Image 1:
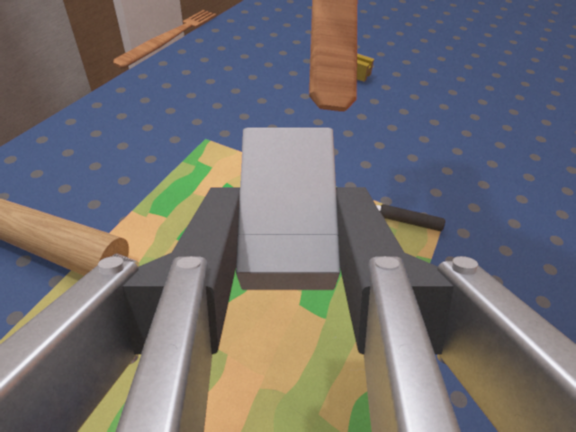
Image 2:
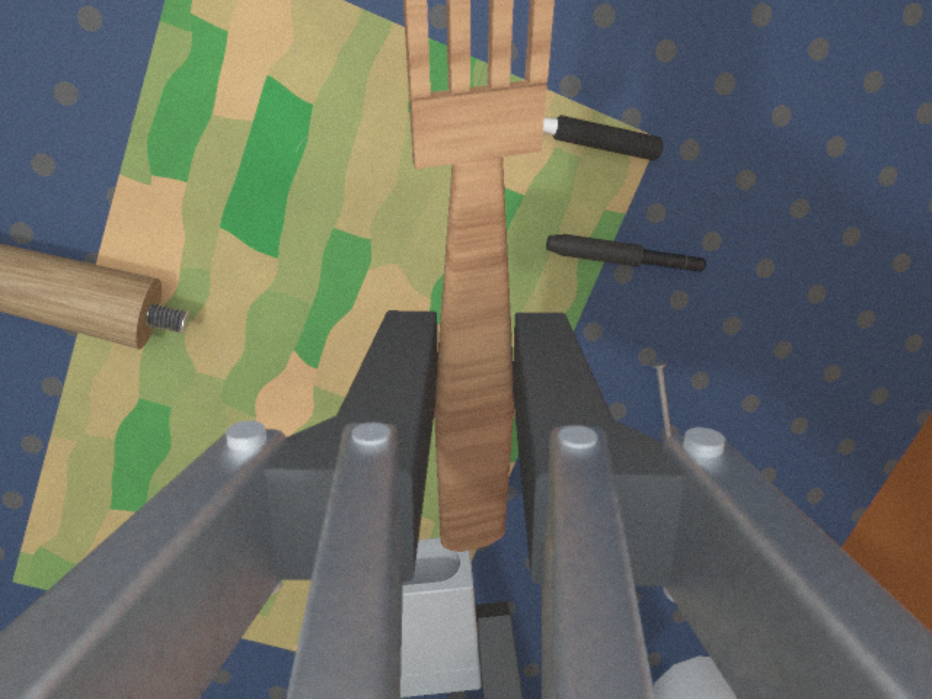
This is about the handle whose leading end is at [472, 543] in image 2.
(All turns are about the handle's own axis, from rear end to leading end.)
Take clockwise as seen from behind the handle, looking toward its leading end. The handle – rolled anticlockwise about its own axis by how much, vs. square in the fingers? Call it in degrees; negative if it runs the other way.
16

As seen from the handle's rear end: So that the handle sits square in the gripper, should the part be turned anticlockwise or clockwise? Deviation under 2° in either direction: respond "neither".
clockwise

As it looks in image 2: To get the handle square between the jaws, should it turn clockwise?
yes

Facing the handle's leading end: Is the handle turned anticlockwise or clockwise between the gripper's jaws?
clockwise
